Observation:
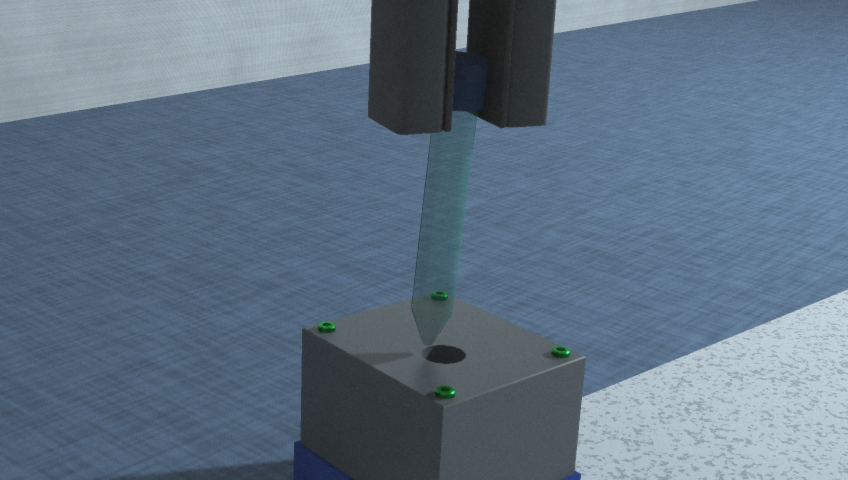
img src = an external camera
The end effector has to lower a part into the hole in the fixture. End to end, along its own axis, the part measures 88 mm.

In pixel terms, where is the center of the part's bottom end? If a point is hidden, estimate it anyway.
x=427, y=343
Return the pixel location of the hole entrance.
x=443, y=354
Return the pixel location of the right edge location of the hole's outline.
x=466, y=355
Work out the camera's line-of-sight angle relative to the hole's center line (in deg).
66
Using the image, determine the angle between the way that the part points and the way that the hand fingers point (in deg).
5
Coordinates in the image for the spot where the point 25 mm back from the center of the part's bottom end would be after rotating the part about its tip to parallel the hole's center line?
x=431, y=265
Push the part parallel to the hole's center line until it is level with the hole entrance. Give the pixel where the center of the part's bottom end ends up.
x=427, y=352
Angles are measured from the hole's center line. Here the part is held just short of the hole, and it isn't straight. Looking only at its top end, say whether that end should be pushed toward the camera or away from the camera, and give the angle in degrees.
Away from the camera, 3°
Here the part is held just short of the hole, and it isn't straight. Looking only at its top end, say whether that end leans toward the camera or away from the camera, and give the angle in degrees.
Toward the camera, 3°
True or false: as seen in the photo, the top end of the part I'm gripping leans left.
False
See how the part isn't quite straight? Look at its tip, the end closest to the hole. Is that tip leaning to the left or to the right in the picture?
Left
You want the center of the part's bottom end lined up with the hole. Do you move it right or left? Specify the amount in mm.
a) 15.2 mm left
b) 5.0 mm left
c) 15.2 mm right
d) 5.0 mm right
d
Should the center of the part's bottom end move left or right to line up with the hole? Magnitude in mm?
5.0 mm right
